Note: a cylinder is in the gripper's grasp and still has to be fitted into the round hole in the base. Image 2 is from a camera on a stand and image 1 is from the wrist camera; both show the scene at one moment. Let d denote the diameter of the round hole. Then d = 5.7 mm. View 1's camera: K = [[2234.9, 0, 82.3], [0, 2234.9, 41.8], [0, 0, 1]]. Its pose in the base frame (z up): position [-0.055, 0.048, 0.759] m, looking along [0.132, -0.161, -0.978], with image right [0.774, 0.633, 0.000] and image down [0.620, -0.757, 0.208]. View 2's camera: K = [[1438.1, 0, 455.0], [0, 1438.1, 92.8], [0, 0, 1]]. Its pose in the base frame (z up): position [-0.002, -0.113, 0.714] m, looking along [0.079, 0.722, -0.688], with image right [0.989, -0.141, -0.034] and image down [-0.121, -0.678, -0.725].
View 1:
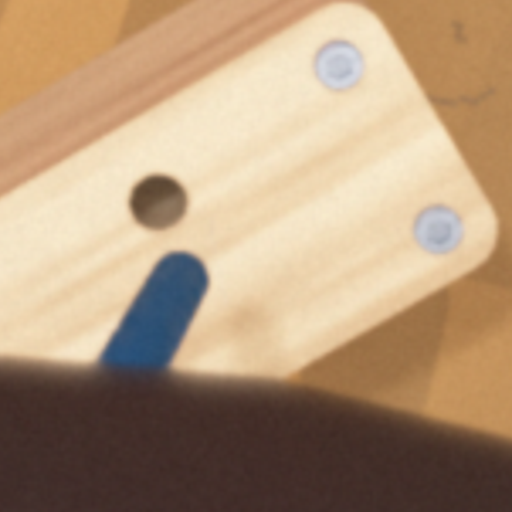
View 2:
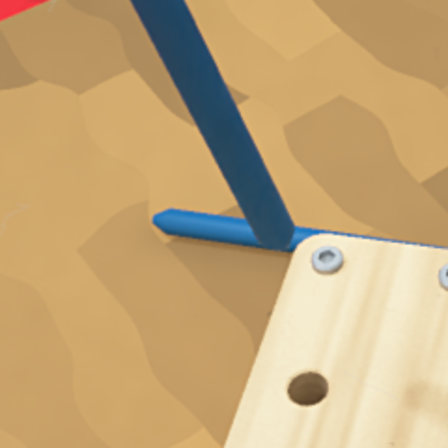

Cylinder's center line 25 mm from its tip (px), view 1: (139, 353)

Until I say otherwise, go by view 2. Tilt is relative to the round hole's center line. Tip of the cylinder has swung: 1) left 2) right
2

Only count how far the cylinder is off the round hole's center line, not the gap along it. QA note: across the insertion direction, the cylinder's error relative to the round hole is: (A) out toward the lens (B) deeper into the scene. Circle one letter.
B
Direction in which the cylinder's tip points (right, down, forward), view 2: [0.20, 0.64, 0.74]
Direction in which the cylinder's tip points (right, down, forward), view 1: [0.18, -0.15, 0.97]
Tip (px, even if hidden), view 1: (185, 270)
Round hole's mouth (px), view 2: (308, 387)
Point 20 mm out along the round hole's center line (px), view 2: (291, 295)

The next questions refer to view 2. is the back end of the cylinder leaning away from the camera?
no
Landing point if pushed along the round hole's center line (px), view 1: (172, 184)
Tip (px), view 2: (282, 245)
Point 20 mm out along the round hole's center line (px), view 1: (166, 266)
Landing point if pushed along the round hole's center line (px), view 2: (305, 373)
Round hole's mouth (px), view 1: (158, 203)
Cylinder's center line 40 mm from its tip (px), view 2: (172, 30)

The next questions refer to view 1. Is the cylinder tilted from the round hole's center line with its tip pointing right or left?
Right

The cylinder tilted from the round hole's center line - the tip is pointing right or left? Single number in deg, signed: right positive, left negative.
9.9

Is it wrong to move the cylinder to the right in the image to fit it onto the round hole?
Yes

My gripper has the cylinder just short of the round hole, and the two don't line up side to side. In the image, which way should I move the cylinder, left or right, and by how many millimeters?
Left, 1.6 mm
